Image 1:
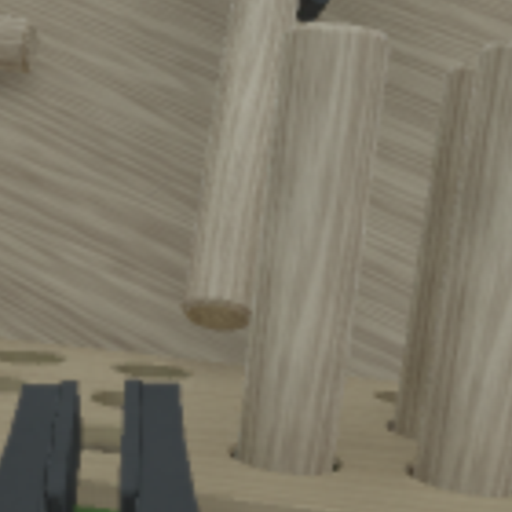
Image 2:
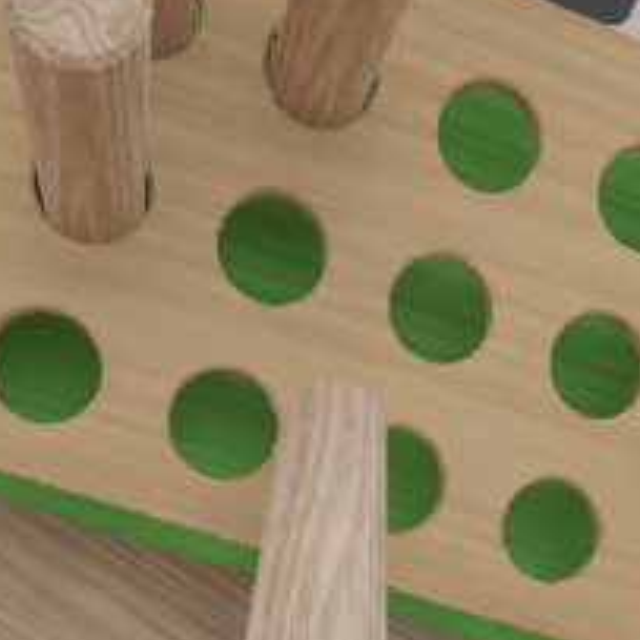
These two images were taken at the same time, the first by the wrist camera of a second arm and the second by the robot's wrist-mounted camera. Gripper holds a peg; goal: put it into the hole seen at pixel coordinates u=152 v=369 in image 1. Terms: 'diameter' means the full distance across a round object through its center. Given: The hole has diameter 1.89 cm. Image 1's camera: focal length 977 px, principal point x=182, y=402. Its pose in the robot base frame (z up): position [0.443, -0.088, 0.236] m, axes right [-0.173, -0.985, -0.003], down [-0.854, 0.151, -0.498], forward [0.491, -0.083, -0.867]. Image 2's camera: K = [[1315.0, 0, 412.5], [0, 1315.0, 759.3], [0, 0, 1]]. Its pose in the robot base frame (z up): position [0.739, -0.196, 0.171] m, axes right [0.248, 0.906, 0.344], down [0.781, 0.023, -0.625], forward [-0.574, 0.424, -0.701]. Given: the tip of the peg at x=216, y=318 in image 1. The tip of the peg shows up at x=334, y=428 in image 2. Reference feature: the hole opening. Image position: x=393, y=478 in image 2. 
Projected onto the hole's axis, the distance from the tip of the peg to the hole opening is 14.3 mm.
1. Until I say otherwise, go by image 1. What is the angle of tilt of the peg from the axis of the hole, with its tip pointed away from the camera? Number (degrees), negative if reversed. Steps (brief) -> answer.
If it were straight, the peg would be seen about 82° from end-on
It's seen about 113° from end-on
Its rear end leans 113 - 82 = 31° away from the camera, so its tip points toward the camera
Answer: -31

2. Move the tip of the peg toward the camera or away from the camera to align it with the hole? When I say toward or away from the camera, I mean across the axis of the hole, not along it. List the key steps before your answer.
Image 1: tip at x=216, y=318, hole at x=152, y=369
Image 2: tip at x=334, y=428, hole at x=393, y=478
Let g be the gap along the axis, d the offset away from image 1's camera, and s the offset to the right in image 1
s ≈ 13.8 mm
In image 1 it looks 13.2 mm out along the axis: 0.98 g + 0.2 d - 0.01 s = 13.2
In image 2 it looks -11.5 mm across the axis (down is positive): 0.79 d - 0.62 s = -11.5
Solving: g = 14.4 mm, d = -3.7 mm
Answer: Away
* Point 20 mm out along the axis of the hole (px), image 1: x=160, y=286
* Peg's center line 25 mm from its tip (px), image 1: x=231, y=222
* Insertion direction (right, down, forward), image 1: [-0.09, 0.97, 0.23]
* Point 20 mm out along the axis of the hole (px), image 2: x=417, y=467
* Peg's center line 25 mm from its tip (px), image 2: x=329, y=493
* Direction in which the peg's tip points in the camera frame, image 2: [-0.01, -0.59, 0.81]
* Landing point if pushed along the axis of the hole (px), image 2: x=322, y=439
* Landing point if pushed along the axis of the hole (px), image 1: x=210, y=378
